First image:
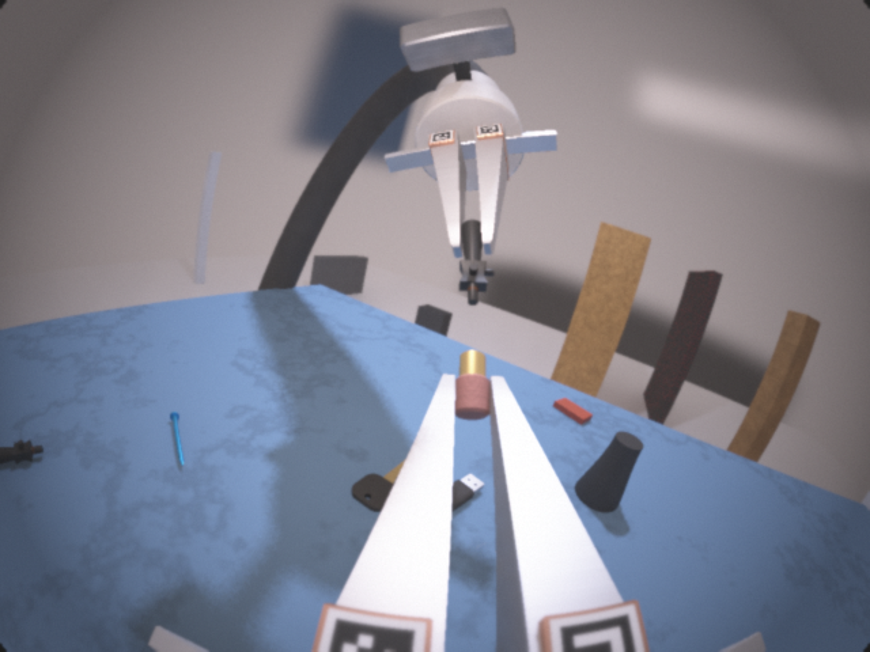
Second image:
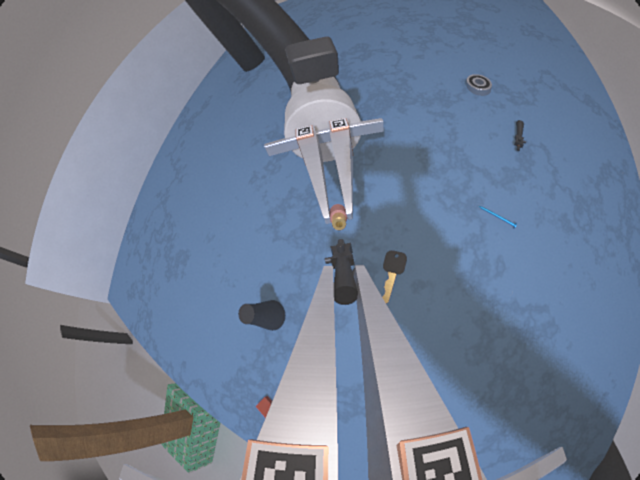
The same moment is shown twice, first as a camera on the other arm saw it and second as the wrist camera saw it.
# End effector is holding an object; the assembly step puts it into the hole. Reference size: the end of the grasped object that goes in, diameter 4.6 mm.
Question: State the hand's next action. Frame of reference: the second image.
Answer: It's lined up and straight, so push it straight in.
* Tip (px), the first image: (472, 302)
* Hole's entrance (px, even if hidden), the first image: (472, 356)
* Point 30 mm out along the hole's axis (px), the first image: (472, 294)
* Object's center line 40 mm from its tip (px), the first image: (472, 239)
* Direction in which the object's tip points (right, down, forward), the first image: [-0.07, 0.84, -0.54]
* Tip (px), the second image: (340, 241)
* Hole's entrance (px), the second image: (339, 224)
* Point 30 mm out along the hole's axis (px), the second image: (341, 246)
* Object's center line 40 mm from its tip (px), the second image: (344, 283)
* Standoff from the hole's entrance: 25 mm
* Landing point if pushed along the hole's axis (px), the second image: (339, 224)
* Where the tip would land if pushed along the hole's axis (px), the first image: (472, 355)
